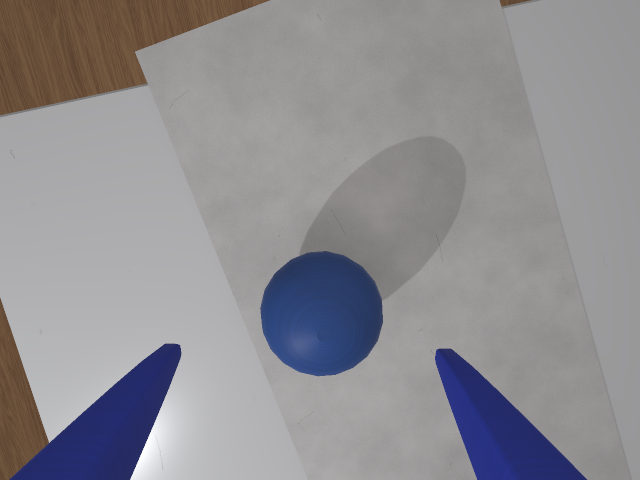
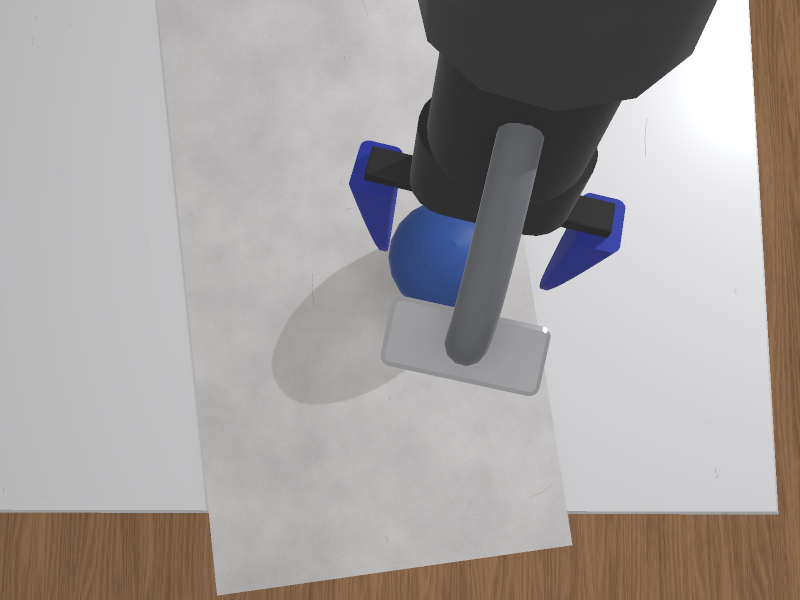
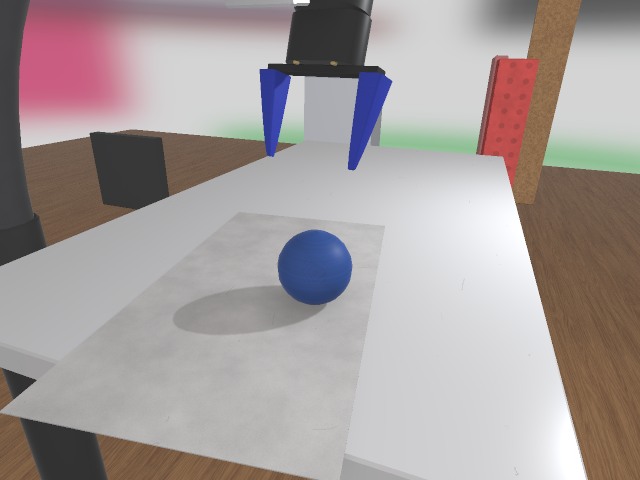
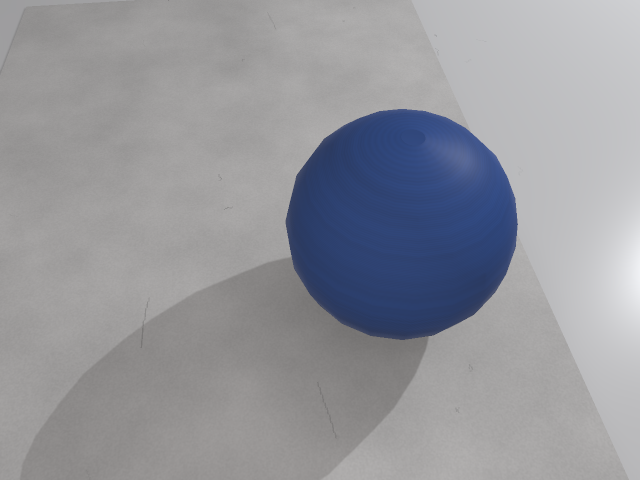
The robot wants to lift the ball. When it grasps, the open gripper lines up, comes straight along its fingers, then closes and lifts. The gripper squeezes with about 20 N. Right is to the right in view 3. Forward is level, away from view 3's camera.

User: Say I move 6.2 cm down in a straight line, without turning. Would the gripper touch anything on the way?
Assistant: No
